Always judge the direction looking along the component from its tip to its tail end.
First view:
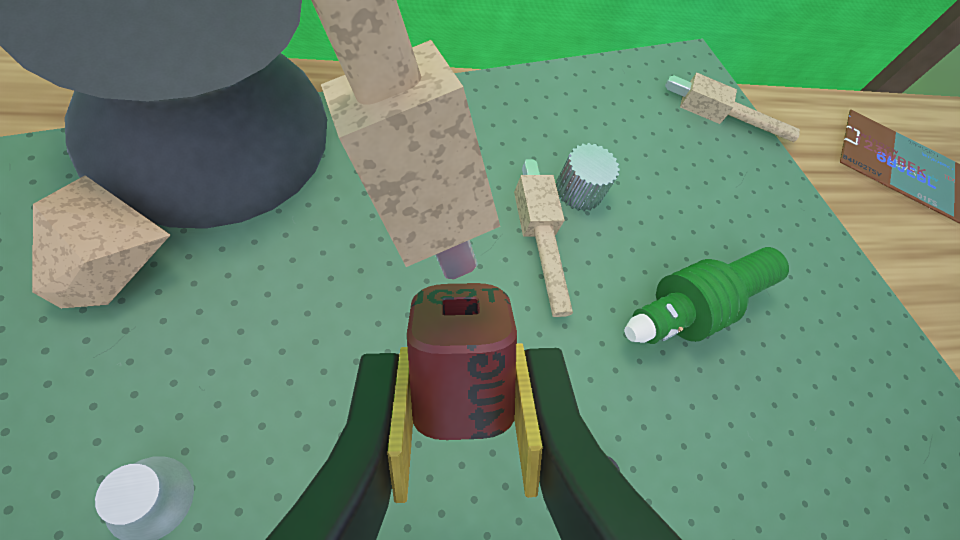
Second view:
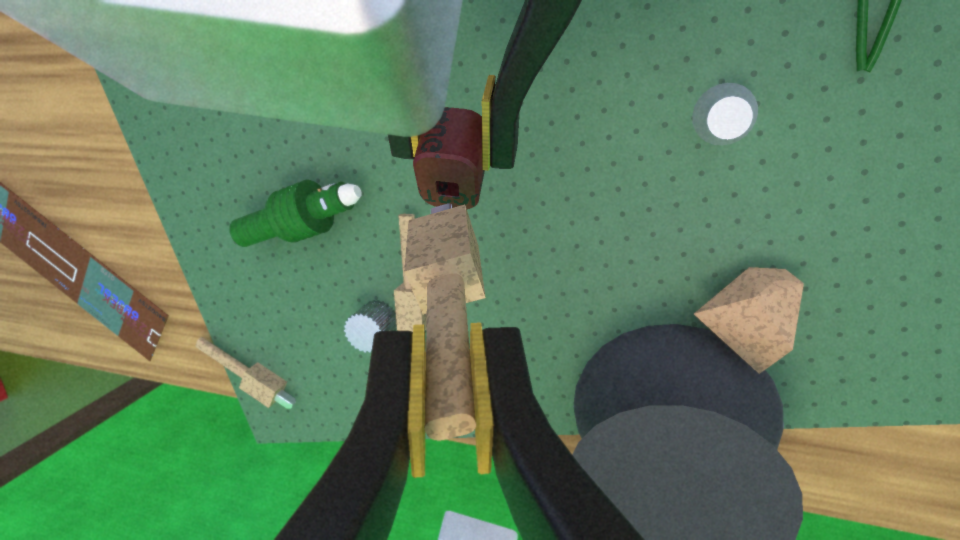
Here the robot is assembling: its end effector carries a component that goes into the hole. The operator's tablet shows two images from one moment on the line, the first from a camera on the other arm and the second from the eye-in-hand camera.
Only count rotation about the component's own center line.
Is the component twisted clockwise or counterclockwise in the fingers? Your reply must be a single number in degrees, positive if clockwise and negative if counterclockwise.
16
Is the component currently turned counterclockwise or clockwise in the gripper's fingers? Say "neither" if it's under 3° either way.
Clockwise
